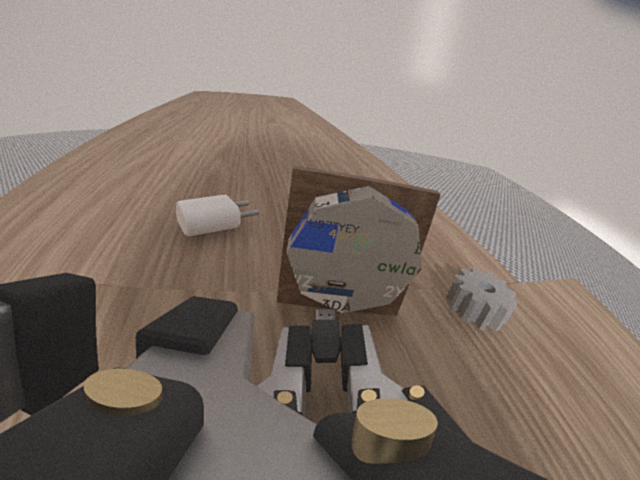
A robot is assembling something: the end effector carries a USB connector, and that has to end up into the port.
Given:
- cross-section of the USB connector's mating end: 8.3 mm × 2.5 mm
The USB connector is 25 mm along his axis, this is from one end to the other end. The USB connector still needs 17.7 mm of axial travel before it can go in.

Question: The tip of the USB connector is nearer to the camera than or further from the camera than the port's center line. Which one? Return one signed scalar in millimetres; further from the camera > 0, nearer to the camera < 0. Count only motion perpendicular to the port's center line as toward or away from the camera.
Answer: 0.8
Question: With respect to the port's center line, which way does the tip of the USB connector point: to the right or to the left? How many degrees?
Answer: 0 degrees
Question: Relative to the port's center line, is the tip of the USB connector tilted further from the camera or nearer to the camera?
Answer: Nearer
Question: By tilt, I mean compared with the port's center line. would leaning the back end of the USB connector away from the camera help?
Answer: no
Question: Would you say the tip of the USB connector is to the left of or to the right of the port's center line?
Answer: Left
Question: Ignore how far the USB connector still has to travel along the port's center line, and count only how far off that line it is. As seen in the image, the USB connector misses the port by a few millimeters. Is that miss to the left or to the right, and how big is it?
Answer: To the left, 5.6 mm
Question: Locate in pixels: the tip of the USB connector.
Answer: [325, 310]
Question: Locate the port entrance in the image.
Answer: [336, 284]
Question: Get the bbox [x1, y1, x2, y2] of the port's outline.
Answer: [327, 280, 345, 287]
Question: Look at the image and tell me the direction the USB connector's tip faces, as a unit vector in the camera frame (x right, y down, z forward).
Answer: [0.00, -0.59, 0.81]
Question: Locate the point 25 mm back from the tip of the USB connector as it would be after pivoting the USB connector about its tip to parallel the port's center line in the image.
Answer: [326, 355]
